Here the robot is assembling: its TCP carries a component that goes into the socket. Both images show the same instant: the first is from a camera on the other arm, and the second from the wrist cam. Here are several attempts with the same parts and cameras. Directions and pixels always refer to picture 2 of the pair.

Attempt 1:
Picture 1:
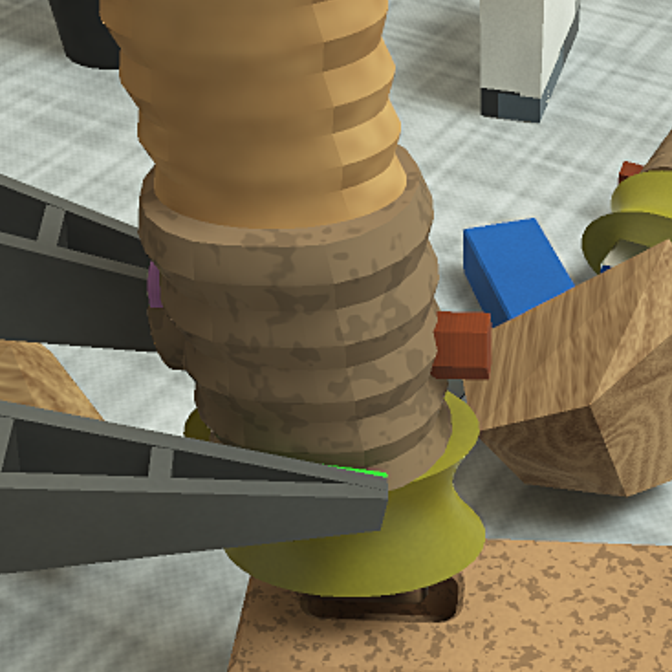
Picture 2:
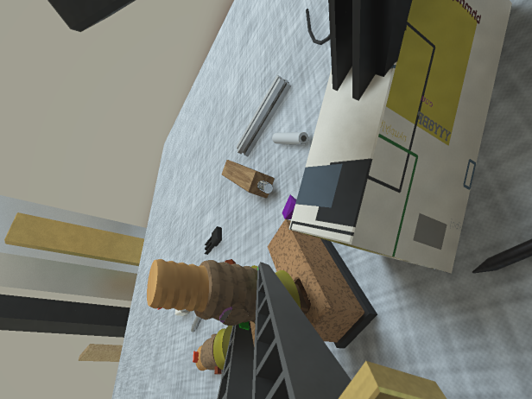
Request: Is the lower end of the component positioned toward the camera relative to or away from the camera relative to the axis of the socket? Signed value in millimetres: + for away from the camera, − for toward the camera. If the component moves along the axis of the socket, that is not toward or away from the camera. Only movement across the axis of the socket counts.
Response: -2
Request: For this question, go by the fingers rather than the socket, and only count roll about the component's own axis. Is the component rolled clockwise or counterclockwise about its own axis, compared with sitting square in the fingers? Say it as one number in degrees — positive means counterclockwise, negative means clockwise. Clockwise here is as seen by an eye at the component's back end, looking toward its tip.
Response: -10.3
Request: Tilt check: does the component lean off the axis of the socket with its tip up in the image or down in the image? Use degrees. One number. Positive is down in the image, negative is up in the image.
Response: -1.5

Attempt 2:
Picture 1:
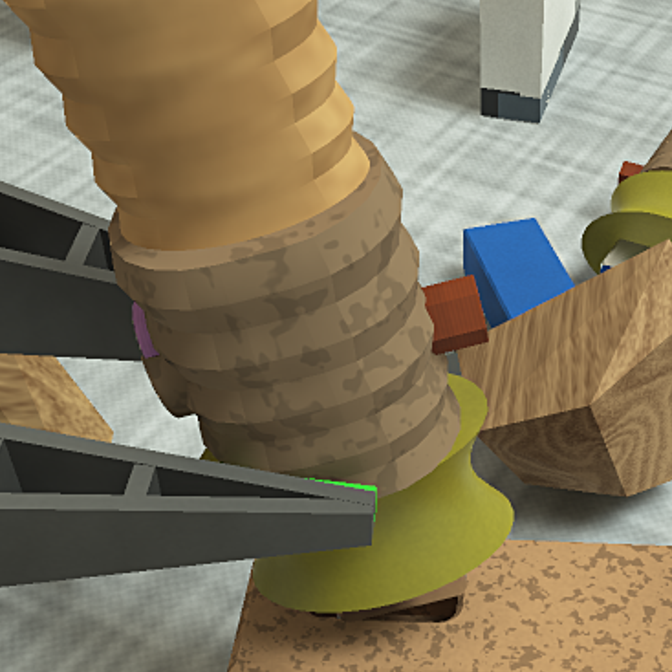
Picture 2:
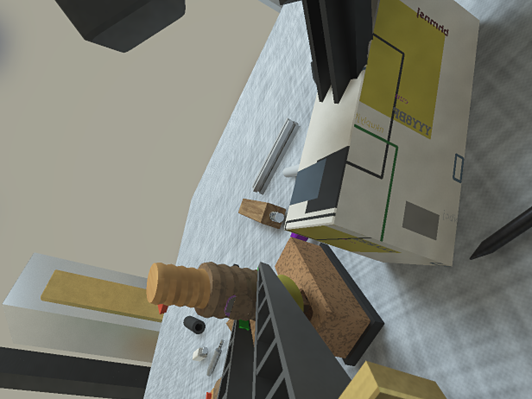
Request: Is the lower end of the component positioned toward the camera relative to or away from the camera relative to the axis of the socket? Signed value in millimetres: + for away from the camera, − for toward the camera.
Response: 2
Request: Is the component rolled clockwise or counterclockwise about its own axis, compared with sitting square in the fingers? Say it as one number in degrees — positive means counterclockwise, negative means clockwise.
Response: 12.2
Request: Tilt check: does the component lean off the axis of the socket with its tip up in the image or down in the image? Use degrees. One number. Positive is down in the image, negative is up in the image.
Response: -5.5

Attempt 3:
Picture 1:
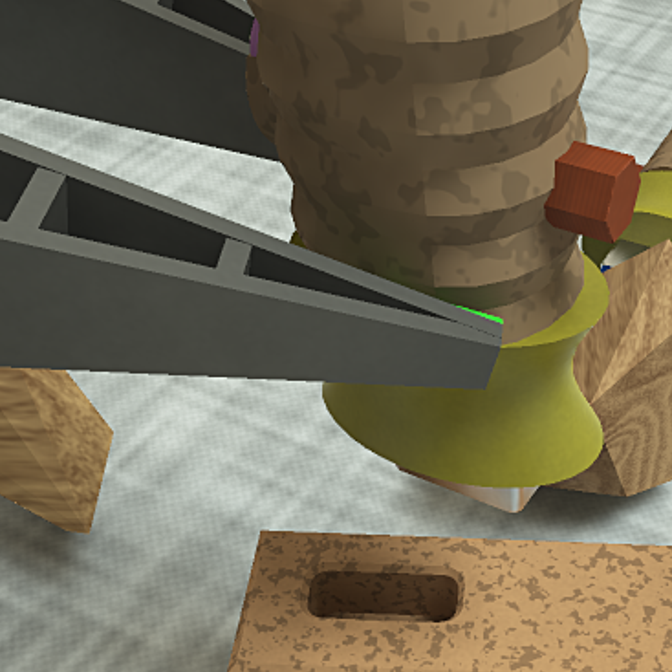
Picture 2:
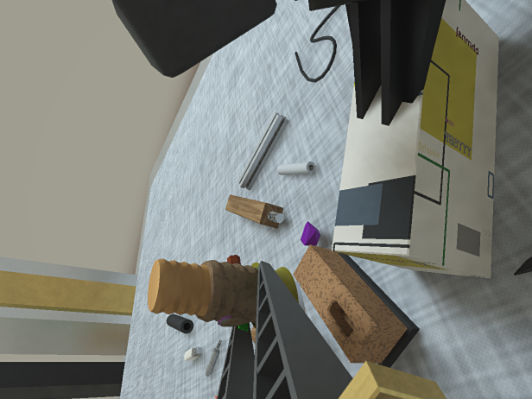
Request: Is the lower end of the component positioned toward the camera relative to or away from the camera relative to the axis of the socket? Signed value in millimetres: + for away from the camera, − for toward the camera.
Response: 9
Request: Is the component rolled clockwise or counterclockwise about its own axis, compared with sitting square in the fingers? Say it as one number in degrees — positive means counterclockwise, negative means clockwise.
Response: -27.2
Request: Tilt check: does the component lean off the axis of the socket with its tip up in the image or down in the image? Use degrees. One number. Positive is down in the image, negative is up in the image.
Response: -1.4
